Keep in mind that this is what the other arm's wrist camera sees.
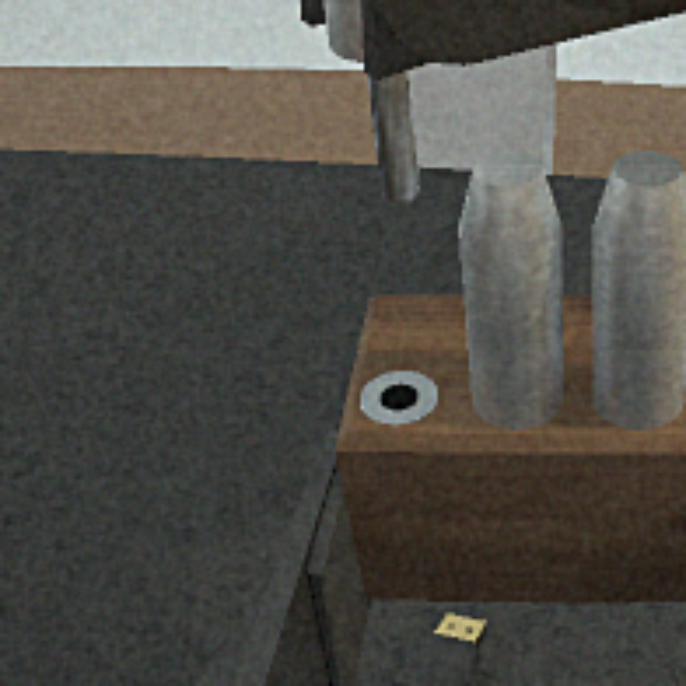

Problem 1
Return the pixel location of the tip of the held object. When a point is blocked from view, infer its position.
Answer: (400, 196)

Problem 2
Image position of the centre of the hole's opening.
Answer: (399, 397)

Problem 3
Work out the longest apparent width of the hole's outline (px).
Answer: 40

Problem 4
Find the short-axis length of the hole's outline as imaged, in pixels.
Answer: 27

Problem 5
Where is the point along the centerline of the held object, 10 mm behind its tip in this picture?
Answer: (391, 111)

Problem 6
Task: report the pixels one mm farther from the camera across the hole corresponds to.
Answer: 5.8

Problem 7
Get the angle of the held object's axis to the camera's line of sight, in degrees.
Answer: 58

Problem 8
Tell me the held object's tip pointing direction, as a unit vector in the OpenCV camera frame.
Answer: [0.01, 0.80, 0.60]

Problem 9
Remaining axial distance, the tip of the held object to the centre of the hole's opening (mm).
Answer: 25.7 mm

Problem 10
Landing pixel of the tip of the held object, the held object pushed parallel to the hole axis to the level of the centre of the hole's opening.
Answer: (421, 380)

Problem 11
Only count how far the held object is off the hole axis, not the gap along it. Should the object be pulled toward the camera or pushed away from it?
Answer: pulled

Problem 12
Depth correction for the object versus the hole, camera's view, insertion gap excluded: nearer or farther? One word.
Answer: nearer

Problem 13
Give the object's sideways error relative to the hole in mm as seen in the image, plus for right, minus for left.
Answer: +2.8 mm

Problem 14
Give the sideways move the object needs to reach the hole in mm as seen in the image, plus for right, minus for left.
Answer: -2.8 mm
